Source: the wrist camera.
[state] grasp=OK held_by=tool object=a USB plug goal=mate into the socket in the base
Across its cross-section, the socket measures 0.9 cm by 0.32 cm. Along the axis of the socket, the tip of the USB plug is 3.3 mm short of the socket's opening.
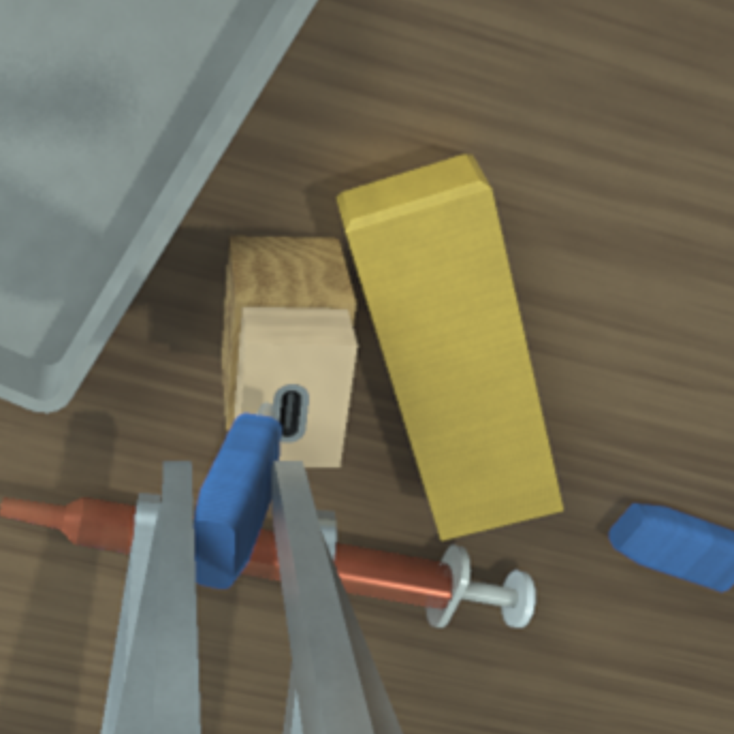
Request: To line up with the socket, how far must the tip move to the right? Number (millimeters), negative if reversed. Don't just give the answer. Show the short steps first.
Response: Tip at [267, 426], socket at [289, 413]
Gap along the axis ≈ 3.3 mm
Pushed straight in, it lands at [265, 412]
Its miss has a component of 23.8 px to the left
Scale that way ≈ 6.7 px/mm
Offset = 23.8 / 6.7 = 3.6 mm
Final answer: 3.6
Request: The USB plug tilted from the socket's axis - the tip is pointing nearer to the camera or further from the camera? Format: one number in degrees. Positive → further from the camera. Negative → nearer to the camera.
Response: 12
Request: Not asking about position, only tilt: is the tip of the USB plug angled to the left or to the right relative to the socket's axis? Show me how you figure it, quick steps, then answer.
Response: Tip at [267, 426]
30 mm back along its center line: [217, 542]
If it were straight, that would be at [285, 579]
The difference has a component of 61.6 px to the left
At about 8.1 px/mm, that's 61.6 / 8.1 = 7.6 mm
Its back end leans asin(7.6 / 30) = 15° that way, so its tip points to the right
Final answer: Right
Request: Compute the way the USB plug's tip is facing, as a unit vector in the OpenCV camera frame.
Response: [0.29, -0.37, 0.88]
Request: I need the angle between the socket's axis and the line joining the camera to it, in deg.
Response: 38 deg
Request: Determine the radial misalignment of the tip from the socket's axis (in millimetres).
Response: 3.6 mm
